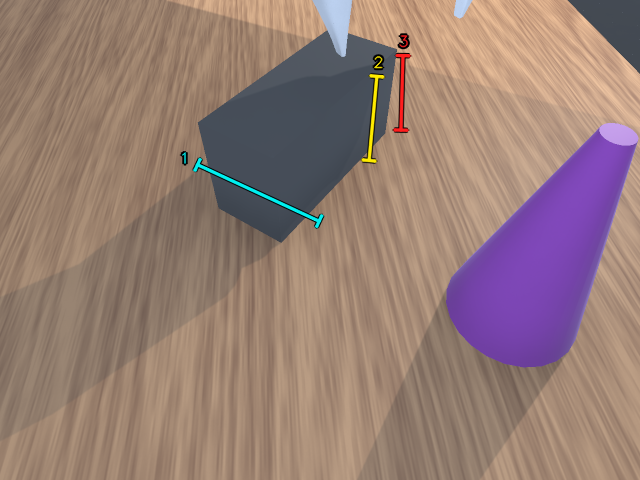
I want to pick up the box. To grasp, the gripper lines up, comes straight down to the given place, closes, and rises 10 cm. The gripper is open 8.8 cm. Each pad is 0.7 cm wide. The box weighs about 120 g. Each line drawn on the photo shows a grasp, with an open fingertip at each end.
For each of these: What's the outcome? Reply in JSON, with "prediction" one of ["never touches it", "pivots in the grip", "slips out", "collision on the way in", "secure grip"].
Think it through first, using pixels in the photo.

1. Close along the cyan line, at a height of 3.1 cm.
Open fingertips: (197, 164) and (319, 221)
Way in: clear.
The fingers overlap it by 3.7 cm from their tips.
Width at the pads: 5.1 cm
Once gripped, the pads press on it head-on.
Weight: about 120 g
Center of mass: (307, 128), 6.5 cm horizontally from the middle of where it's gripped
The pads can hold that.
Answer: {"prediction": "secure grip"}
